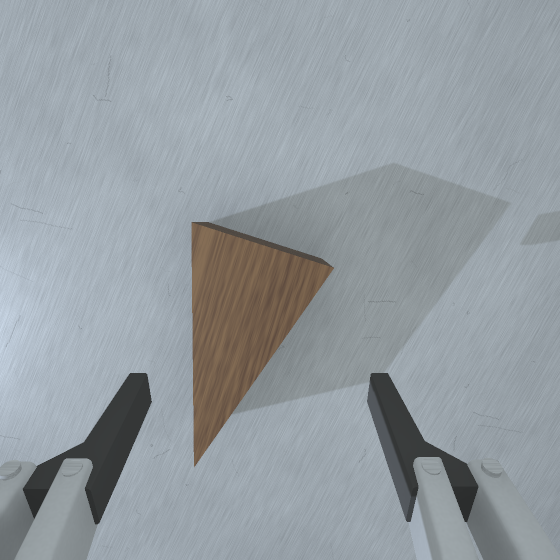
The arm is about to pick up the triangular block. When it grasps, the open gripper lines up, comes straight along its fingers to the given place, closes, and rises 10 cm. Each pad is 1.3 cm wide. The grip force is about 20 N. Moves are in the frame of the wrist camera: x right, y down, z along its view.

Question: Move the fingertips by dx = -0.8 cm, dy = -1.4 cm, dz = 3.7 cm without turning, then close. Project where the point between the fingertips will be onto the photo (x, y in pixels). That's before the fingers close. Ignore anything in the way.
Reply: (246, 332)

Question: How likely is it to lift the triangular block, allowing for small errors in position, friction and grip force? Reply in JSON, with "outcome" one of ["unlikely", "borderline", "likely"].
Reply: {"outcome": "borderline"}

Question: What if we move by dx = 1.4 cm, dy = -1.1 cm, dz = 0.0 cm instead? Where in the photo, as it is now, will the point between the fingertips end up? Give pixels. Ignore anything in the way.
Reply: (300, 356)

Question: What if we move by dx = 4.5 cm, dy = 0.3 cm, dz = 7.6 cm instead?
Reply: (348, 353)

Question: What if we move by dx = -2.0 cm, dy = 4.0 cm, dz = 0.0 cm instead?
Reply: (203, 503)

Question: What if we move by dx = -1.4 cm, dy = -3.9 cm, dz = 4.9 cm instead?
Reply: (236, 277)

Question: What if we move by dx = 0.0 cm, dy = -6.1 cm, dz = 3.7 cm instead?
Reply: (264, 228)

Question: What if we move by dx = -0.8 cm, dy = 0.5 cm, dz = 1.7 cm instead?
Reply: (240, 387)

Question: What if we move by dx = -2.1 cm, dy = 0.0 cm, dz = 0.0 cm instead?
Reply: (200, 388)

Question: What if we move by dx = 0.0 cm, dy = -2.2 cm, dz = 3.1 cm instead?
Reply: (263, 315)
